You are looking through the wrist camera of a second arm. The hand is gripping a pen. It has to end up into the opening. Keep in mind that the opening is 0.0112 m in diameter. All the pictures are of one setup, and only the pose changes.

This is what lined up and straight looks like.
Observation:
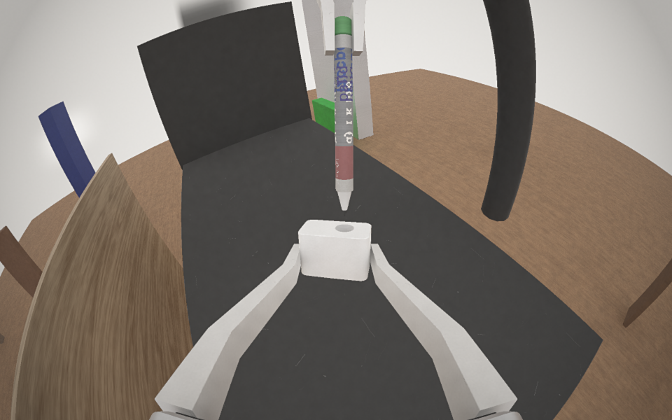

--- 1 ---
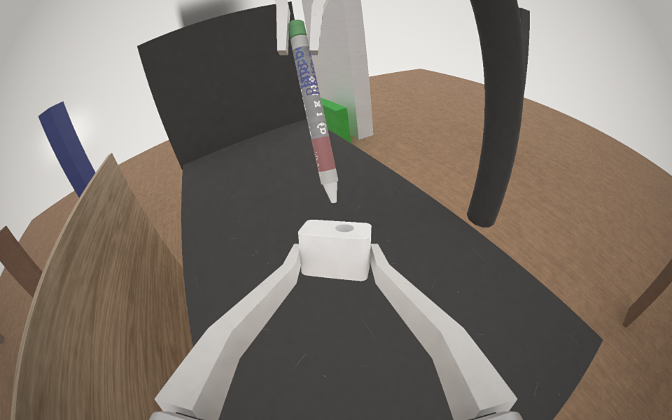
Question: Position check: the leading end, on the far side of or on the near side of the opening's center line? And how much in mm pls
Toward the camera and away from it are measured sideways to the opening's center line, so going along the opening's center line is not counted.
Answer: Near side, 2 mm
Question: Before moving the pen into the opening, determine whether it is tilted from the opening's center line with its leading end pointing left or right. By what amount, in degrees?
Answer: Right, 11°

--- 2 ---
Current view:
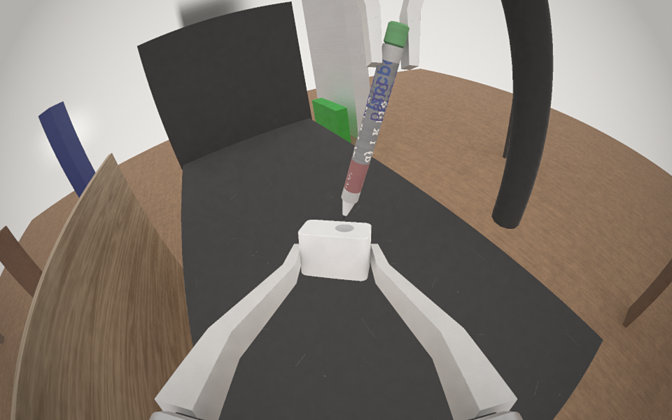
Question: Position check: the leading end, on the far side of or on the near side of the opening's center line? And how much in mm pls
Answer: Far side, 5 mm
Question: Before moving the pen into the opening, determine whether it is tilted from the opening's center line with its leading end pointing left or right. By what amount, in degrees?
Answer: Left, 13°

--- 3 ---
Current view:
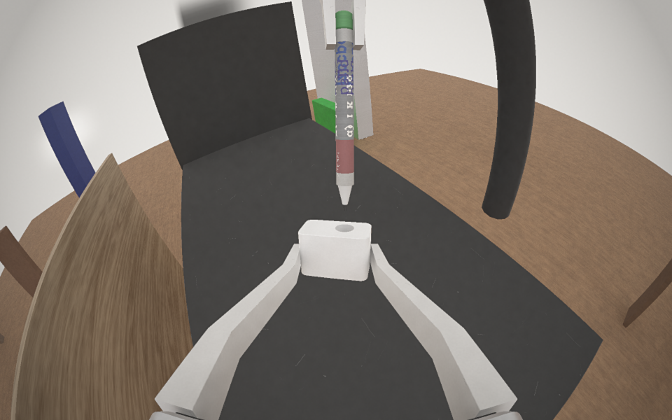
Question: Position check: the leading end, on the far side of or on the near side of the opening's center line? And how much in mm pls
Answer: 0 mm
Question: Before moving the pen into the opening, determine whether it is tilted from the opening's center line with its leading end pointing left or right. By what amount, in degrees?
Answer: 0°

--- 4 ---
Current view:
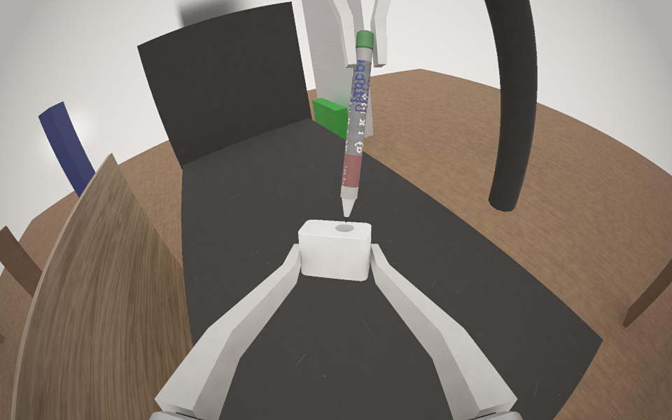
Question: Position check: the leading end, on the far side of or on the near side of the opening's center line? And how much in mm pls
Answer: Far side, 3 mm
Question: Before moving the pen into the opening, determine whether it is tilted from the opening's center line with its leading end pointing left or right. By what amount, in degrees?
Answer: Left, 6°
